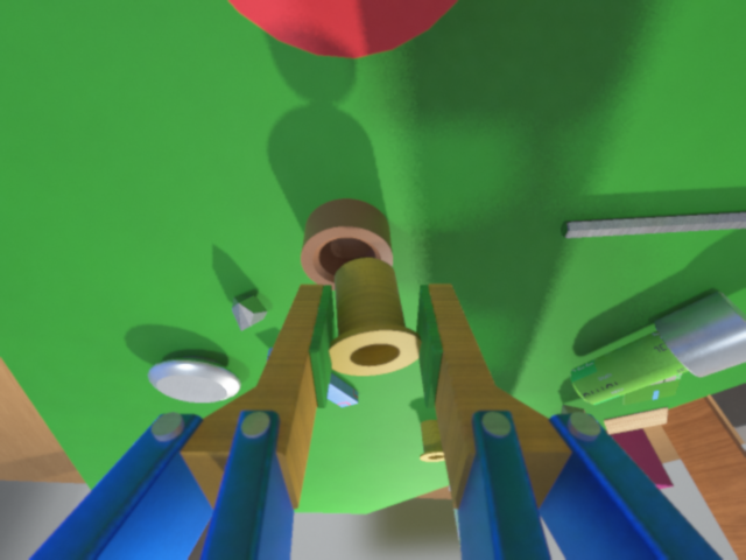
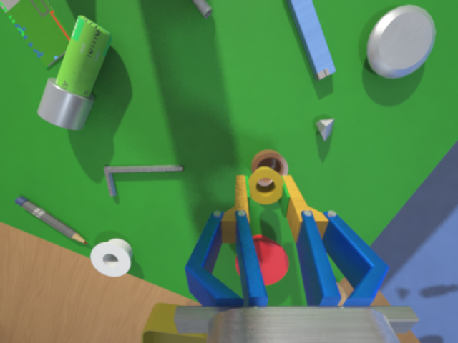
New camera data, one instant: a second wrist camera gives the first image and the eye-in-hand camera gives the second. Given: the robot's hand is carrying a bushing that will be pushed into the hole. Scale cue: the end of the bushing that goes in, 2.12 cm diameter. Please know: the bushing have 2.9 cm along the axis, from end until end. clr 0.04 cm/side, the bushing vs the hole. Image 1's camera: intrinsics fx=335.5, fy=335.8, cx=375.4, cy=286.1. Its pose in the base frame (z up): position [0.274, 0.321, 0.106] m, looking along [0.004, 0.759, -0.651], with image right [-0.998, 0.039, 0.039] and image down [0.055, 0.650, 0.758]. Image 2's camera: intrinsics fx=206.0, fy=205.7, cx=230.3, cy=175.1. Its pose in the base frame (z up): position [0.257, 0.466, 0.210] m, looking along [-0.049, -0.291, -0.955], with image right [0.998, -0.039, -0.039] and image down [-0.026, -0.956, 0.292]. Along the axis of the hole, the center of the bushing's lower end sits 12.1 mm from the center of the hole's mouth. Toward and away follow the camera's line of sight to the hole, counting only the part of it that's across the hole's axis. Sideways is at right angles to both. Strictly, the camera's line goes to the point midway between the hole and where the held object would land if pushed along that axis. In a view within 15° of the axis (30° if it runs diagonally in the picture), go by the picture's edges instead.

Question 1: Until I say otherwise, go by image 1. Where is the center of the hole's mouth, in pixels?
x=347, y=262
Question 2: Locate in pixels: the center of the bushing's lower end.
x=365, y=278
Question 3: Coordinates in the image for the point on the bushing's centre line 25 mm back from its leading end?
x=373, y=343
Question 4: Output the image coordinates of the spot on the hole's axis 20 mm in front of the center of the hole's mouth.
x=346, y=304
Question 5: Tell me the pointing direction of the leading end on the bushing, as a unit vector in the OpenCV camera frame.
[-0.12, -0.79, 0.60]
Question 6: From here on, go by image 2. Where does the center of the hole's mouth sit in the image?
x=269, y=170
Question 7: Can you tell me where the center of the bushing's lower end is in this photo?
x=264, y=178
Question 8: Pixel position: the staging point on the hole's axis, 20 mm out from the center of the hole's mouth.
x=273, y=176
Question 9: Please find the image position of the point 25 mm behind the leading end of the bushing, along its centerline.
x=265, y=185
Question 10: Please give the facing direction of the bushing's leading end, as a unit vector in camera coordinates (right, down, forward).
[0.12, -0.23, 0.97]
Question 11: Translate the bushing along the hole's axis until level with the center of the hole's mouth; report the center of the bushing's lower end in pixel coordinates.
x=262, y=174
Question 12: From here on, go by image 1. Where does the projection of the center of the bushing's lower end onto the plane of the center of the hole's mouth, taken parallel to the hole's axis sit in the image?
x=364, y=254
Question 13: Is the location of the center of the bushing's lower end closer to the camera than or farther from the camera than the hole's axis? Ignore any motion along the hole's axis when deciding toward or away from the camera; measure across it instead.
closer
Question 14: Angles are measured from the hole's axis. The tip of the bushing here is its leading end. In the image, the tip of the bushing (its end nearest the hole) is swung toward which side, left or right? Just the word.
left
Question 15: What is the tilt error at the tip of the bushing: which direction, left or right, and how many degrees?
Left, 5°
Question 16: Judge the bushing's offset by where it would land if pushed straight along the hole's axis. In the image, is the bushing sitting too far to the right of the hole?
Yes
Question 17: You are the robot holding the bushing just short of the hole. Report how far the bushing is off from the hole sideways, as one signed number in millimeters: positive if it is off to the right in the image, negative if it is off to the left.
+6 mm
